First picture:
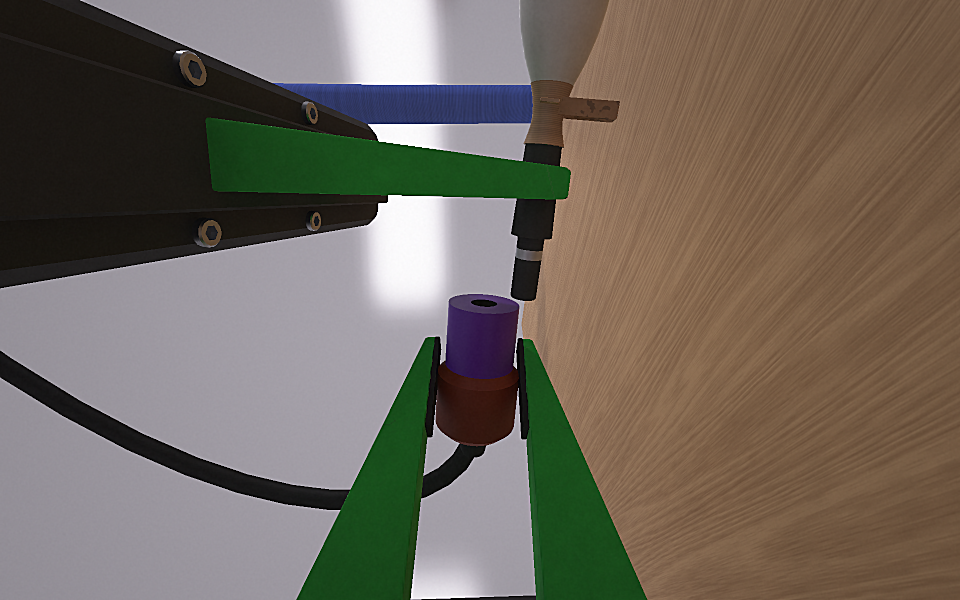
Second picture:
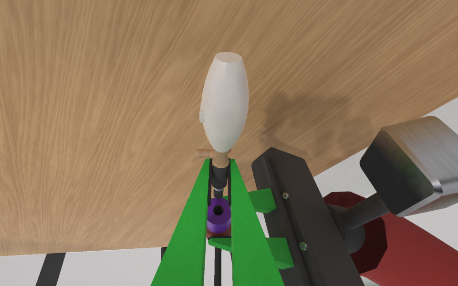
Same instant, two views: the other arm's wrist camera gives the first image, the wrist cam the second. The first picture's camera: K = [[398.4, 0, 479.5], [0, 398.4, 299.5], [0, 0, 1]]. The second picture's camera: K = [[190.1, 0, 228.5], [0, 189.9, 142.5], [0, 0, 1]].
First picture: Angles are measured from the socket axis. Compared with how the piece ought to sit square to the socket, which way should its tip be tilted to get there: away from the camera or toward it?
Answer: Toward it
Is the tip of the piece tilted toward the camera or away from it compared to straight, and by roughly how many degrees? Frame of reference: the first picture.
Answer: Away from the camera, 2°
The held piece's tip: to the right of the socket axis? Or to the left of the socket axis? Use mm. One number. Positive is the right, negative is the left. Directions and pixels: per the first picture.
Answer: 7.9
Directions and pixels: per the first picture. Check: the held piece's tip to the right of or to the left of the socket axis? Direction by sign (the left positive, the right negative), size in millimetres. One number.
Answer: -7.9
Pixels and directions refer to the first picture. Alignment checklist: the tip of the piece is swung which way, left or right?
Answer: left
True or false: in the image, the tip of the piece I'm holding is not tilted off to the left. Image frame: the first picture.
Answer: False
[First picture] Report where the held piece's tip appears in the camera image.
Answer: (522, 297)
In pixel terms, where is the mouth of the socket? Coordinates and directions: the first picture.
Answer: (484, 303)
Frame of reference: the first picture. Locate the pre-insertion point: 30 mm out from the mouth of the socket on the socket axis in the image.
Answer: (496, 150)
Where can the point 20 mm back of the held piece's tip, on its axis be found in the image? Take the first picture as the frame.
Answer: (536, 197)
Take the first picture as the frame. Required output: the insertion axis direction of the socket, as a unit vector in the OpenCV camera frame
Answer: [-0.07, 0.96, 0.26]
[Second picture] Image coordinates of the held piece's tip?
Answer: (218, 194)
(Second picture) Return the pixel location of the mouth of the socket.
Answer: (218, 210)
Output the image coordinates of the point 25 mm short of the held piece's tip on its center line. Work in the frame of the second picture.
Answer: (220, 167)
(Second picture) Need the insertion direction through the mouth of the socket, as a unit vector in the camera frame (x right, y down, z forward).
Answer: [-0.04, 0.68, 0.74]
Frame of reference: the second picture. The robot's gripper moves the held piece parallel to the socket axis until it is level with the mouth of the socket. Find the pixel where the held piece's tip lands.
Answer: (218, 196)
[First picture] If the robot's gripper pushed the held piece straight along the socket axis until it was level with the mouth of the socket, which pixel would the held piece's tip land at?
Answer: (521, 306)
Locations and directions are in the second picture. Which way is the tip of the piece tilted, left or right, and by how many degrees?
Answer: Left, 2 degrees
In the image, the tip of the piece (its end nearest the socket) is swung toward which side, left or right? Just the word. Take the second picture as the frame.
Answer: left
